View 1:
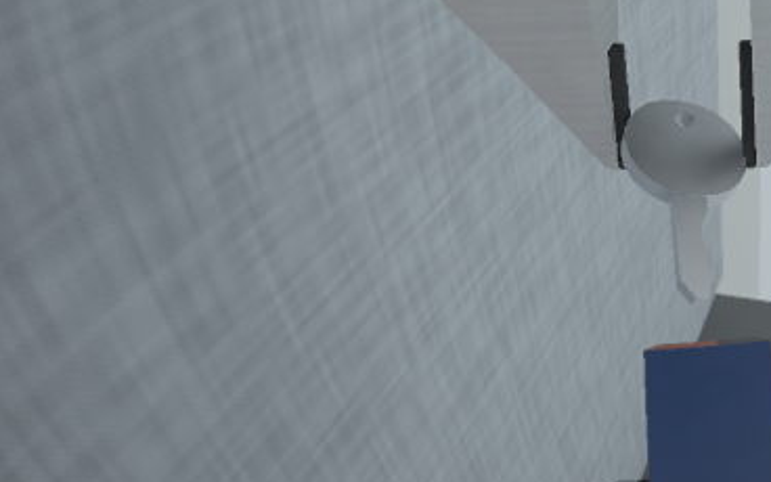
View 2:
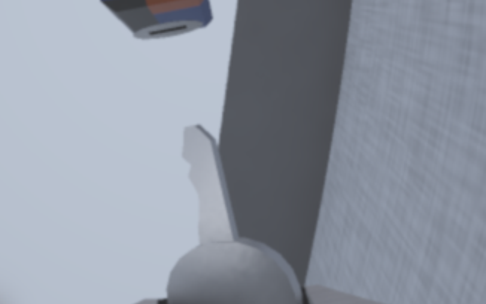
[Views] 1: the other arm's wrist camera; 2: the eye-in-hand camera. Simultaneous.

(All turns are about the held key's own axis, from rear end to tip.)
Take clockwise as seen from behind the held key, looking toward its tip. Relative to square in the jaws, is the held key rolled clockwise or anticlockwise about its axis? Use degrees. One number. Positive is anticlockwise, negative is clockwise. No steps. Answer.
22

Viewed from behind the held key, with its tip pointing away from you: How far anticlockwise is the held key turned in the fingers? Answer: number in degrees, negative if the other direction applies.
22

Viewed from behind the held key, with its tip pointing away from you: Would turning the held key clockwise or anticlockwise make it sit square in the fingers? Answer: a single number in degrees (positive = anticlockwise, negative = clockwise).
-22

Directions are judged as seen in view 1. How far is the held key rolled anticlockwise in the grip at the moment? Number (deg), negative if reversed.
-22
